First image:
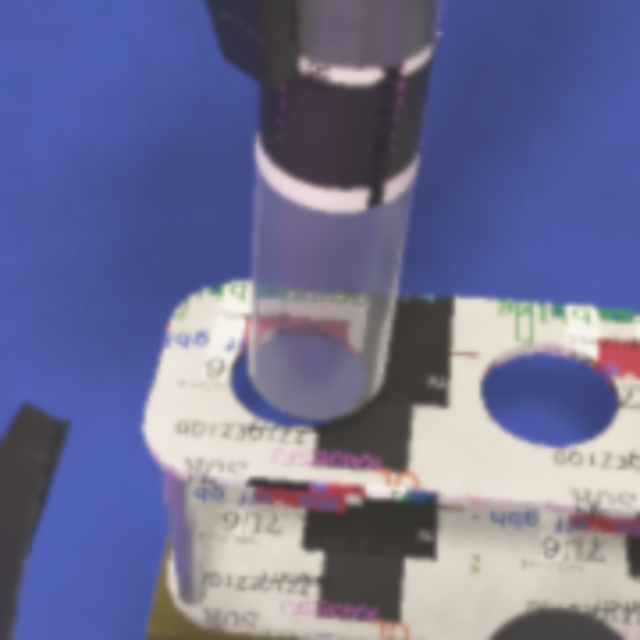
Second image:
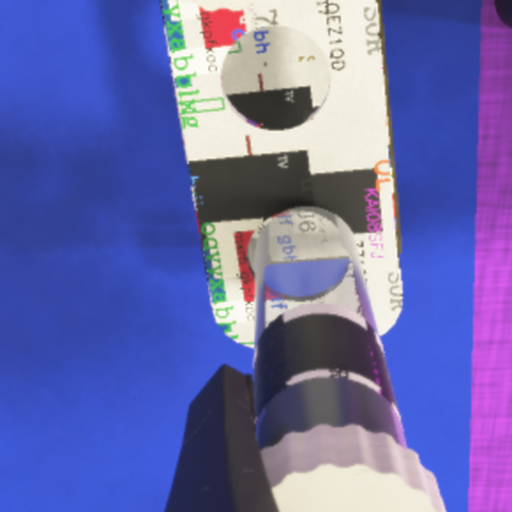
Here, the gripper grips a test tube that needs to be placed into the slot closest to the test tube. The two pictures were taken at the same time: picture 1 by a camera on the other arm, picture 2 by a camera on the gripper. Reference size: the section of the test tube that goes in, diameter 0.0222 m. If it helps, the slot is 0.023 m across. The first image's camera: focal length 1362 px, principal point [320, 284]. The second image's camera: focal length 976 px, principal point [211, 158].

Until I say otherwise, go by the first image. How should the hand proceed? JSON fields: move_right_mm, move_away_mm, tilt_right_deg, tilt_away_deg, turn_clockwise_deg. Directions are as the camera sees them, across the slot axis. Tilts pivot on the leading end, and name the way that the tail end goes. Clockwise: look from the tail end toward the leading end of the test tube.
{"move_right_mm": -3.1, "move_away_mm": 2.7, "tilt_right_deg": -4, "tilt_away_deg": 5, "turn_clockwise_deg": 0}
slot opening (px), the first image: [297, 374]
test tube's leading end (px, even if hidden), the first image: [315, 367]
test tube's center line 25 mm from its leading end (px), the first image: [325, 266]
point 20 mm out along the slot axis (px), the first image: [294, 289]
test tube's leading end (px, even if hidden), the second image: [306, 252]
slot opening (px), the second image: [298, 257]
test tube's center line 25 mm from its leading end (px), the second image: [311, 302]
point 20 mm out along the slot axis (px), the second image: [295, 303]
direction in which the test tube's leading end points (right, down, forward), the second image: [0.05, -0.30, 0.95]
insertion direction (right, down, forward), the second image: [0.11, -0.38, 0.92]
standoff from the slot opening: 4.5 mm
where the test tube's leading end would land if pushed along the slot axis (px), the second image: [306, 242]
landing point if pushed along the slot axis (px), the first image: [316, 386]
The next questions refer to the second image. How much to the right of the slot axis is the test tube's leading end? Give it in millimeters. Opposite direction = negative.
+1.7
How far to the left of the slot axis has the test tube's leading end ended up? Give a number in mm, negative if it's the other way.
-1.7
